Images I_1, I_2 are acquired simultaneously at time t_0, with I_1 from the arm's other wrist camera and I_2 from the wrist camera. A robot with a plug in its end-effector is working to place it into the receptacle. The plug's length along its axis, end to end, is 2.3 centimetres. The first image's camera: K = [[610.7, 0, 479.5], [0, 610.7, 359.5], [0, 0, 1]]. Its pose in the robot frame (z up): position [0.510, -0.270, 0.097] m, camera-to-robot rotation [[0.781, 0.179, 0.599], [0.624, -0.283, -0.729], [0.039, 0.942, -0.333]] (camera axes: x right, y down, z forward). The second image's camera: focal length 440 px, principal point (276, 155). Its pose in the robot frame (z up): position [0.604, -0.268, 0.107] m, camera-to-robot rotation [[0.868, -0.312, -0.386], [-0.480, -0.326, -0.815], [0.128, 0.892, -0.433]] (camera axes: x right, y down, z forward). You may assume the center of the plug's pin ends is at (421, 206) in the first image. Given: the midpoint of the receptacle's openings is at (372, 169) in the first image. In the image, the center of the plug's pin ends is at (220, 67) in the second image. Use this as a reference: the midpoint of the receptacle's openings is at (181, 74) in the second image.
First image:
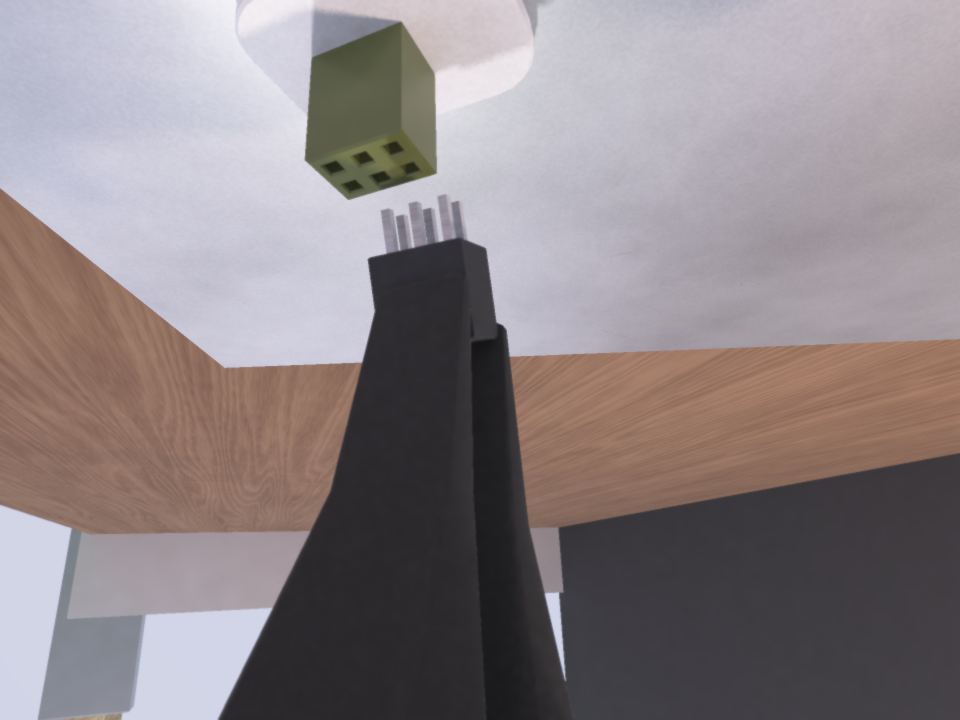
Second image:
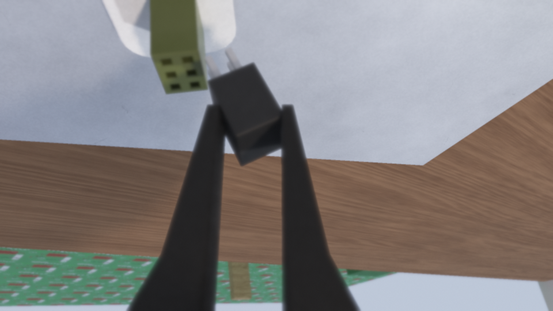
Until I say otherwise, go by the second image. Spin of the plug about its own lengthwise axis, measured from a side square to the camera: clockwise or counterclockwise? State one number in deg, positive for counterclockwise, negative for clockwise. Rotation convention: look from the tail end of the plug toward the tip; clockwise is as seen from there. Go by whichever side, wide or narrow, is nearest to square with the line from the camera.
-11
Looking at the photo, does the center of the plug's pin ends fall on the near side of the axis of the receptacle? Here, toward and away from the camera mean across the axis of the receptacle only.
yes
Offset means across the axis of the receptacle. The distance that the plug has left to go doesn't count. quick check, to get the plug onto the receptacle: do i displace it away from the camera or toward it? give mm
away from the camera, 4.3 mm
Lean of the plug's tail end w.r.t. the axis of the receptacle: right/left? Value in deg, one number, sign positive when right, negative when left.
19
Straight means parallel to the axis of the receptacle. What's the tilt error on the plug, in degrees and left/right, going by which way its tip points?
19° left
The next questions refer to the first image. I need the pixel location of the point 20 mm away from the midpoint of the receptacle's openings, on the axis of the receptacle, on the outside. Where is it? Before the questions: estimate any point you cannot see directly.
(369, 288)
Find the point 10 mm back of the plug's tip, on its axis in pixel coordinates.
(430, 267)
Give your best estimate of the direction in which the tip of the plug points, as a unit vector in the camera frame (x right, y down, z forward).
[-0.14, -0.99, 0.01]
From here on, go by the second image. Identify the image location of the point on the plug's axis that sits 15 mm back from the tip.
(246, 115)
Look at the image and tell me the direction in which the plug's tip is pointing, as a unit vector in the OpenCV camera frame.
[-0.45, -0.82, 0.36]
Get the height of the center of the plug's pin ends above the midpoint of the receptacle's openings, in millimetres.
1.4 mm
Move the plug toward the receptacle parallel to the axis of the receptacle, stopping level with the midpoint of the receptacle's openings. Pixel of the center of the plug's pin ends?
(220, 62)
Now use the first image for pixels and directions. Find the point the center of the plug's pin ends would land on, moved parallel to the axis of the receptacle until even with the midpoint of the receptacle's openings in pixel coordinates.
(421, 199)
